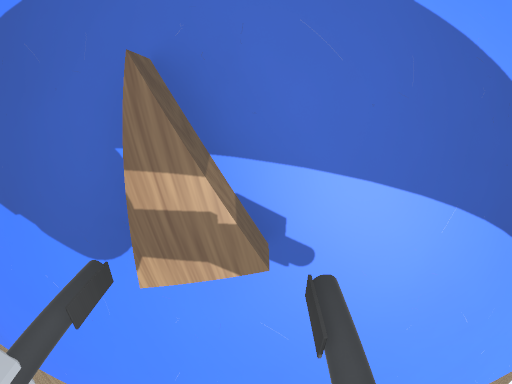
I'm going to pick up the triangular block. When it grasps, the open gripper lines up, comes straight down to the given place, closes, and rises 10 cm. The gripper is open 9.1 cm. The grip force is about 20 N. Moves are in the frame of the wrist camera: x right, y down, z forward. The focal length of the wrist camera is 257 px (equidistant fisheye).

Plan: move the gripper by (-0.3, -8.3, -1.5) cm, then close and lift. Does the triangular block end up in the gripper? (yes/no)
yes
